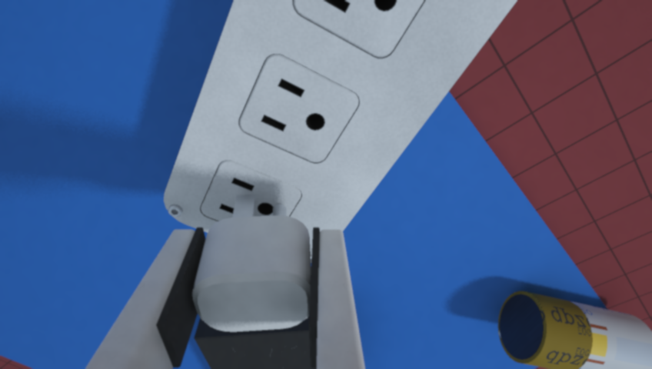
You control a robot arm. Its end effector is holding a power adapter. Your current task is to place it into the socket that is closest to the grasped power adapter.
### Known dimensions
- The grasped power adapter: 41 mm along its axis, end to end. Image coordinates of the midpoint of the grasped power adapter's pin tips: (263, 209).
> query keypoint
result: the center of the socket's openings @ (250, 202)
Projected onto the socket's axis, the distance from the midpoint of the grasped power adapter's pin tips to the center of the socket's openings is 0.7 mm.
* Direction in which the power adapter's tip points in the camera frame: [-0.07, -0.59, 0.80]
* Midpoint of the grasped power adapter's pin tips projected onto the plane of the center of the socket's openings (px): (263, 207)
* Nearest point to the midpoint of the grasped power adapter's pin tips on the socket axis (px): (249, 204)

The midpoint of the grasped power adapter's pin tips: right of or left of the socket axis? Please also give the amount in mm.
4.9 mm right

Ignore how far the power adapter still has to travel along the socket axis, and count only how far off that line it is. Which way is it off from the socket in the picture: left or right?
Right

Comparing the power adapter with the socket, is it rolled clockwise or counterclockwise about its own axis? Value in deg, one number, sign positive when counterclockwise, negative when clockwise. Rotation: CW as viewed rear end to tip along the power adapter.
28

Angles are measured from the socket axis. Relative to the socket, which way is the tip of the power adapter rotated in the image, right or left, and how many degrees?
Left, 4 degrees

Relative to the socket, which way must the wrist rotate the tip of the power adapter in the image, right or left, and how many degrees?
Right, 4 degrees
